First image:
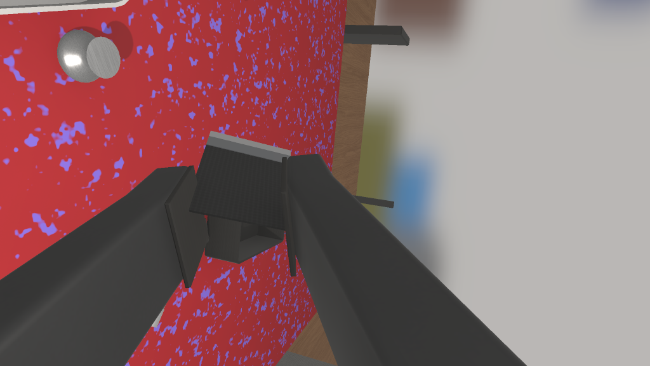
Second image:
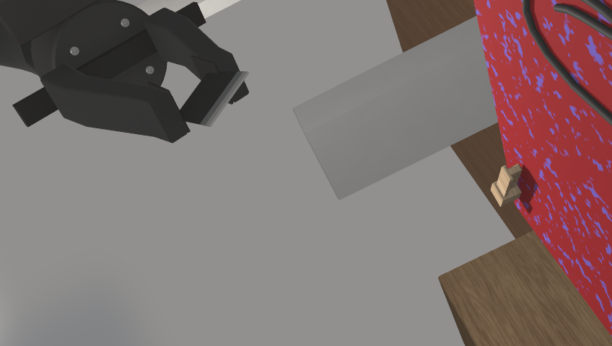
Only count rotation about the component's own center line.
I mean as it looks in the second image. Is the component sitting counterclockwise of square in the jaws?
yes
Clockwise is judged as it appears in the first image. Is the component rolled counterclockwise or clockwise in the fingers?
clockwise
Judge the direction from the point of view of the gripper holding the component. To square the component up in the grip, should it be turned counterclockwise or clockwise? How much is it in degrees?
counterclockwise, 22°
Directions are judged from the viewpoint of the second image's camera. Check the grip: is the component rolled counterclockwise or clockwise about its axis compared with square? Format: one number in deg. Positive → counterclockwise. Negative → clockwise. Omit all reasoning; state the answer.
22
